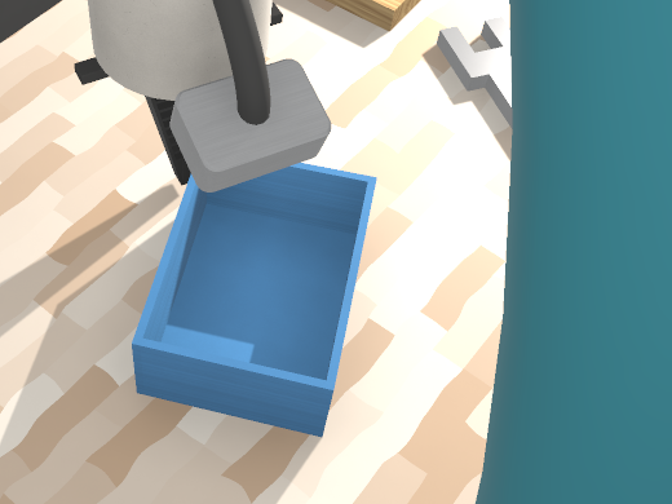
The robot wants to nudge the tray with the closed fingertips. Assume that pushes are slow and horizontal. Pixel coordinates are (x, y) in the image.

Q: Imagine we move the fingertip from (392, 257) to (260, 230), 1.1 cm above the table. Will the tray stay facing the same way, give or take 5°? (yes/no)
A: no
